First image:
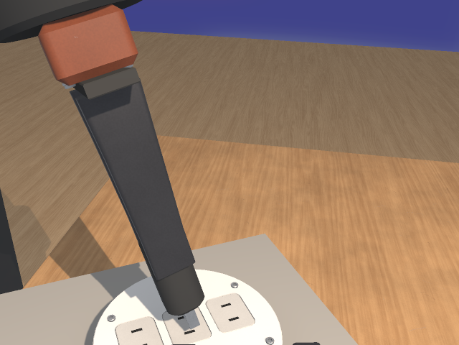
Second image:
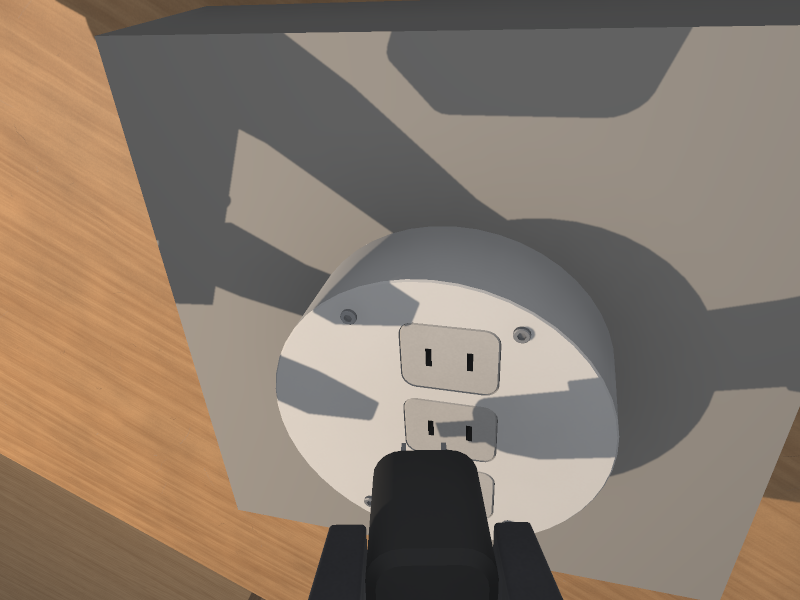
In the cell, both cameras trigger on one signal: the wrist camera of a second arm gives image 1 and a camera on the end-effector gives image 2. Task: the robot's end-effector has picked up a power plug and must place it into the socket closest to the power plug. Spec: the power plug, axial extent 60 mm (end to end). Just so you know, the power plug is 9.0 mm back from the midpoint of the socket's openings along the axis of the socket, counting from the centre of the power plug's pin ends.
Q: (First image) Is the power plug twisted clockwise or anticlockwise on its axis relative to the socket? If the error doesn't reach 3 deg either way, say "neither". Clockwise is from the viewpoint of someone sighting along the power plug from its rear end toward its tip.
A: neither

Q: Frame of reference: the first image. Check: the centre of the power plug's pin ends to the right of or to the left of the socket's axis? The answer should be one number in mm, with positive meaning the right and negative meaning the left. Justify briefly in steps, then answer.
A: Tip at (192, 321), socket at (186, 324)
Gap along the axis ≈ 9.0 mm
Pushed straight in, it lands at (192, 332)
Its miss has a component of 5.8 px to the right
Scale that way ≈ 1.63 px/mm
Offset = 5.8 / 1.63 = 3.6 mm
=> 3.6

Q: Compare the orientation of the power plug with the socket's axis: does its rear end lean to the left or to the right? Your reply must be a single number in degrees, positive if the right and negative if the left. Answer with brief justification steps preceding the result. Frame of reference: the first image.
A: Tip at (192, 321)
30 mm back along its center line: (175, 280)
If it were straight, that would be at (192, 283)
The difference has a component of 16.3 px to the left
At about 1.75 px/mm, that's 16.3 / 1.75 = 9.3 mm
Its rear end leans asin(9.3 / 30) = 18° that way, so its tip points to the right
=> -18

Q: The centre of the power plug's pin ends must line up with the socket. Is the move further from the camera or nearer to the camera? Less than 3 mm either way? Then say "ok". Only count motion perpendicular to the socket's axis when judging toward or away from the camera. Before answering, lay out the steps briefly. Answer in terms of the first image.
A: The first image: tip at (192, 321), socket at (186, 324)
The second image: tip at (423, 450), socket at (449, 430)
Let g be the gap along the axis, d the offset away from the first image's camera, and s the offset to the right in the first image
s ≈ 3.5 mm
In the first image it looks 1.7 mm out along the axis: 0.69 g + 0.73 d - 0.01 s = 1.7
In the second image it looks -6.5 mm across the axis (right is positive): 0.99 d - 0.14 s = -6.5
Solving: g = 8.9 mm, d = -6.1 mm
=> further

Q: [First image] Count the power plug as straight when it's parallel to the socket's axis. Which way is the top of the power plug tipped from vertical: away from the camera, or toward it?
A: away

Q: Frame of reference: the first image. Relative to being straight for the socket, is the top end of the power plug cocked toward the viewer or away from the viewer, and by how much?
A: Away from the viewer, 10°
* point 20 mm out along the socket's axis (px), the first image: (186, 300)
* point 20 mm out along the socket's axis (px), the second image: (437, 477)
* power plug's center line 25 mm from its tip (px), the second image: (426, 500)
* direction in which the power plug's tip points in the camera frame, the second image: [0.00, -0.32, 0.95]
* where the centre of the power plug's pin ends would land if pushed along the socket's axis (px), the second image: (429, 430)
